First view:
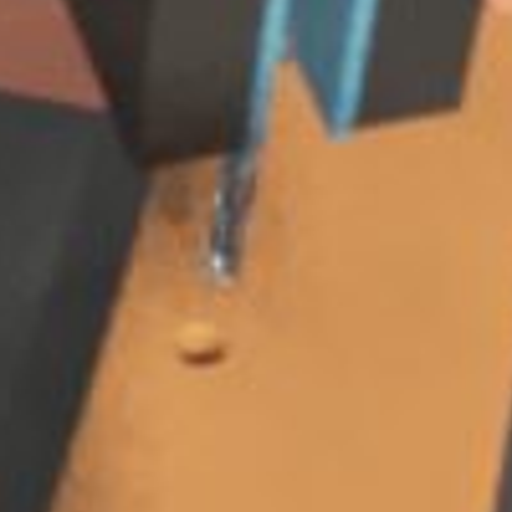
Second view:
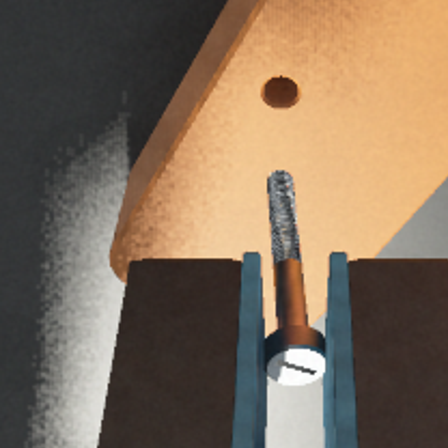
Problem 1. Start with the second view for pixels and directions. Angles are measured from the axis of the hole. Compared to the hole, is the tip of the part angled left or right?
Left.

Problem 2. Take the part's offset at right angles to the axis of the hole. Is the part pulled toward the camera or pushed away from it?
pushed
